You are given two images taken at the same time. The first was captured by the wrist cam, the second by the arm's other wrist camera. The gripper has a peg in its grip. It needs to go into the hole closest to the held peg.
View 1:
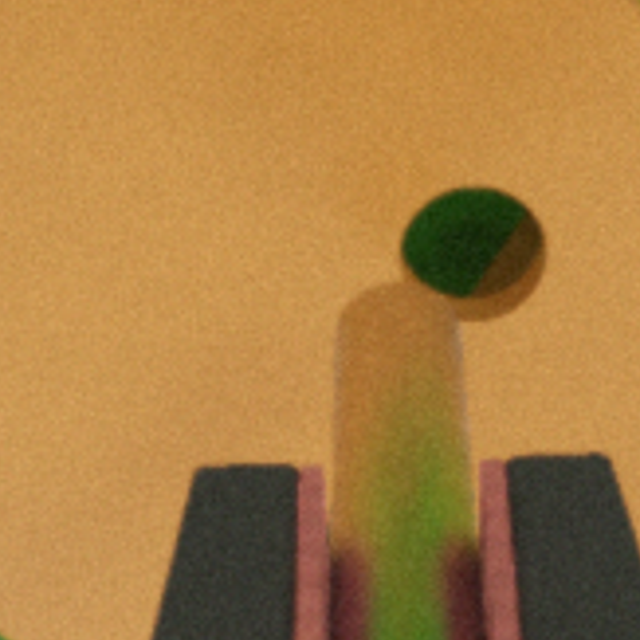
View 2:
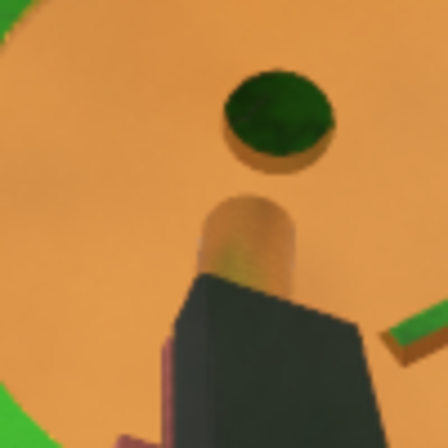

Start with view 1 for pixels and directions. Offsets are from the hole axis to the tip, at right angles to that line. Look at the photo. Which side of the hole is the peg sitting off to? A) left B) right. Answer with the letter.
A
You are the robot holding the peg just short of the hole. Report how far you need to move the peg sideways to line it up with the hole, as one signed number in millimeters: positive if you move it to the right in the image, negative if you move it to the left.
+4.9 mm
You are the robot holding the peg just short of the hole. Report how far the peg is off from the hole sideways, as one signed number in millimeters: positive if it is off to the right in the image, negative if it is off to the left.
-4.9 mm
